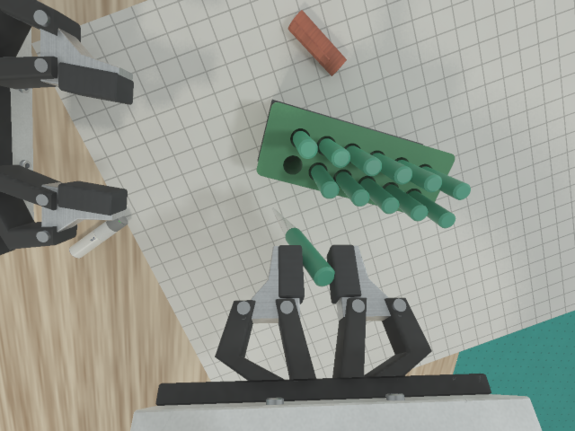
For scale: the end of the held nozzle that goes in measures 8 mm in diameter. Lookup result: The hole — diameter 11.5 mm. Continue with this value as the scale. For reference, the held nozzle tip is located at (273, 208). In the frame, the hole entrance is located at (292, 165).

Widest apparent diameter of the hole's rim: 20 px
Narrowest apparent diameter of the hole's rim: 19 px
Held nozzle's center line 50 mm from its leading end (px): (300, 245)
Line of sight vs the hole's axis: 12°
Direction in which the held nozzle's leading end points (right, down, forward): [-0.30, -0.36, 0.89]
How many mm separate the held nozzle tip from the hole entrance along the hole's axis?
Can't tell exactly from nearly end-on: probably 0 to 7 mm. A side view would settle it.
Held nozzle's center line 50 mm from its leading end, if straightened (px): (273, 246)
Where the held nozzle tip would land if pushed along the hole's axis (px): (273, 207)
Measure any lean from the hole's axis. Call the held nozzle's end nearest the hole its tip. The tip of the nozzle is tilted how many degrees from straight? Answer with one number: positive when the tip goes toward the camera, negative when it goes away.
+2°
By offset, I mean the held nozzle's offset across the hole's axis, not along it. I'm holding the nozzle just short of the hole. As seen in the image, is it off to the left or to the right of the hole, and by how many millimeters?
To the left, 15.0 mm
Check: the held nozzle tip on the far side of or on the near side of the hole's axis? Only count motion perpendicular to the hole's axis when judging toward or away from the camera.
Far side
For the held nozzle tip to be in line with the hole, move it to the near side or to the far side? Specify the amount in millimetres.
Near side, 25.1 mm
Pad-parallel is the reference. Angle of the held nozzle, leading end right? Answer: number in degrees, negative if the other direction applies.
-15
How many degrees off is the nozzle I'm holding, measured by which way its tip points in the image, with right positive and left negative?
-14°
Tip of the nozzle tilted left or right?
Left
